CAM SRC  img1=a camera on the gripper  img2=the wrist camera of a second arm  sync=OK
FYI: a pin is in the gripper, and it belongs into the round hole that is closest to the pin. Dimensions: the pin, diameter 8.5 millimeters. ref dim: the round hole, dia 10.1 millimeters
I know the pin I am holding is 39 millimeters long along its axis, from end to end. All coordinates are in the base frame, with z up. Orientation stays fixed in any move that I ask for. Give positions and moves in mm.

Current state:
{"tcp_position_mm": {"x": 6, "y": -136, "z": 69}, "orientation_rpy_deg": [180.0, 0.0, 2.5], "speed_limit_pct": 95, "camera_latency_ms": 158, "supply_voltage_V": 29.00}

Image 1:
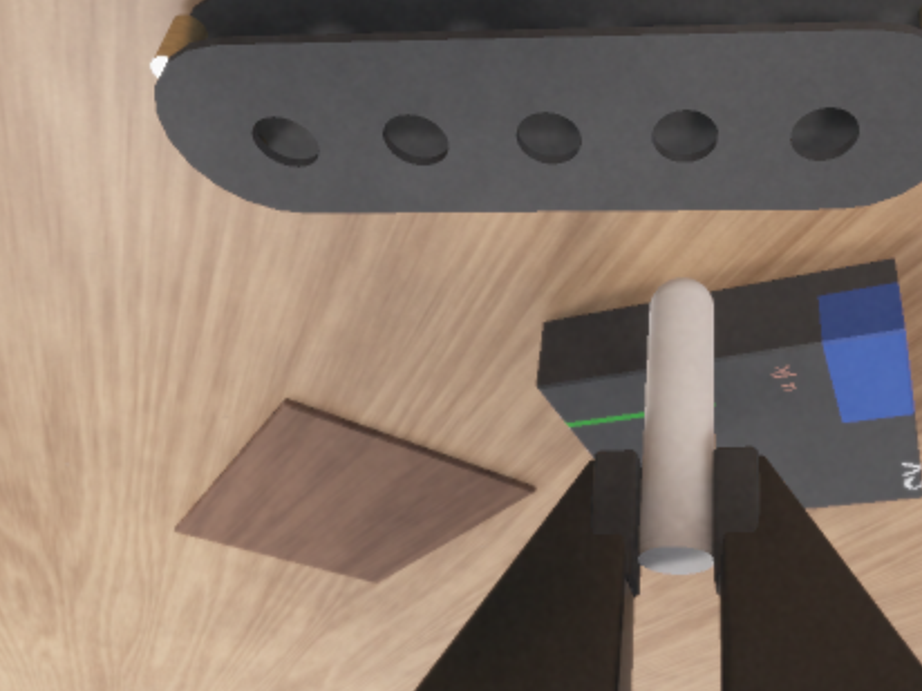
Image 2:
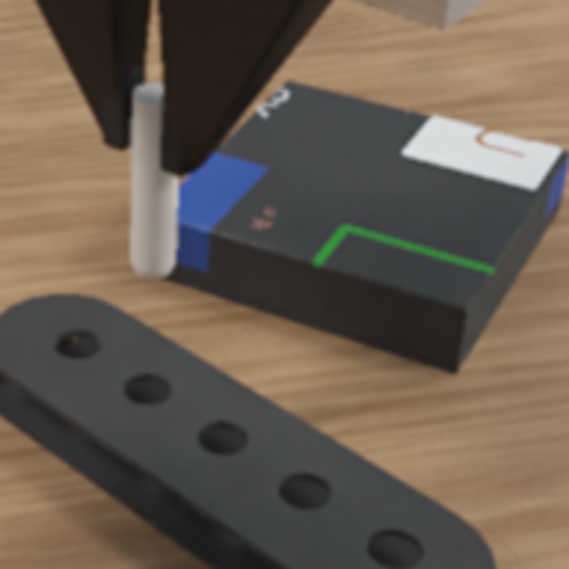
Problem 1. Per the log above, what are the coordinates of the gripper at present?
{"x": 6, "y": -136, "z": 69}
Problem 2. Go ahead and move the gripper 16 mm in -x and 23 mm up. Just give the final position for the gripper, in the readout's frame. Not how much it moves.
{"x": -10, "y": -136, "z": 92}
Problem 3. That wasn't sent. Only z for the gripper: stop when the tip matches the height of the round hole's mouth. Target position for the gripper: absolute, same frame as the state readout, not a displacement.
{"x": 6, "y": -136, "z": 41}
